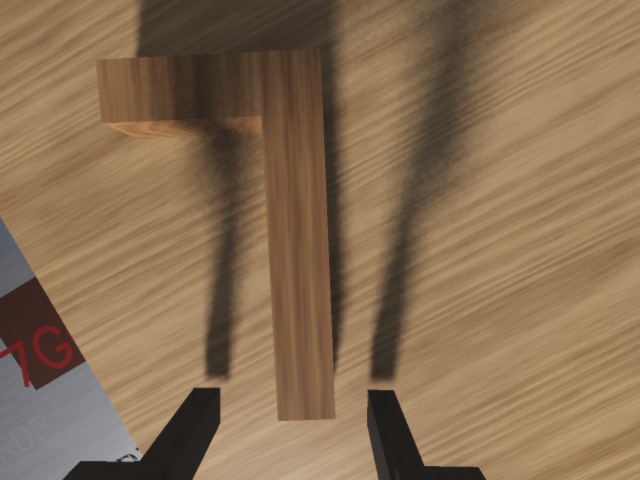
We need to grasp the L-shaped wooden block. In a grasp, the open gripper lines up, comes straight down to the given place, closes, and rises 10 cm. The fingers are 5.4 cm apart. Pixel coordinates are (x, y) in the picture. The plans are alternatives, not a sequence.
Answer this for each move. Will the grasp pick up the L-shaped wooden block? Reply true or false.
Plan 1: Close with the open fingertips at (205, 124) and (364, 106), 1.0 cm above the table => false
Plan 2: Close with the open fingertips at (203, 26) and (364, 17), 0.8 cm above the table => false
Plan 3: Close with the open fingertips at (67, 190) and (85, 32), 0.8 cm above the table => false
